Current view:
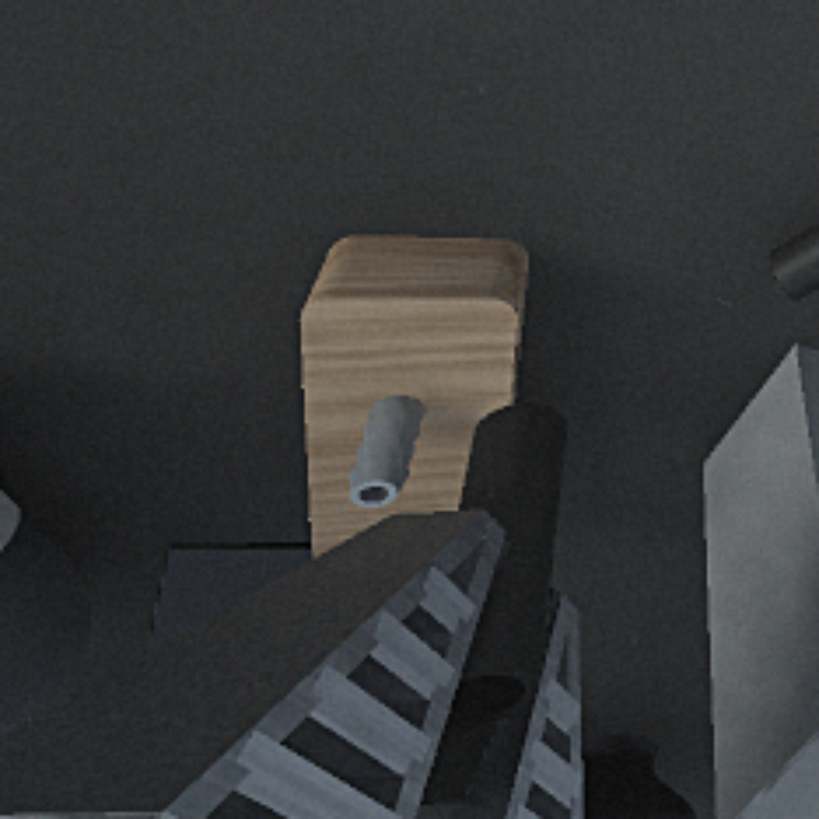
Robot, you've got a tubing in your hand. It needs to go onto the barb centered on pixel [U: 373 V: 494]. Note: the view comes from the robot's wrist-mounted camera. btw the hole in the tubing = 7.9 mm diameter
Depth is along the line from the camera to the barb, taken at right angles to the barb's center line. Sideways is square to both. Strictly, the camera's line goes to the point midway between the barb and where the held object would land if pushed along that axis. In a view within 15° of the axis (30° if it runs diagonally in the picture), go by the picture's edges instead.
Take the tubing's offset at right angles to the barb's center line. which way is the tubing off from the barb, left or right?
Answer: right

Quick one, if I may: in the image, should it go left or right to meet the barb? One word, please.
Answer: left

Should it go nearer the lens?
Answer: No

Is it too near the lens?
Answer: Yes

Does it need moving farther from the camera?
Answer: Yes.
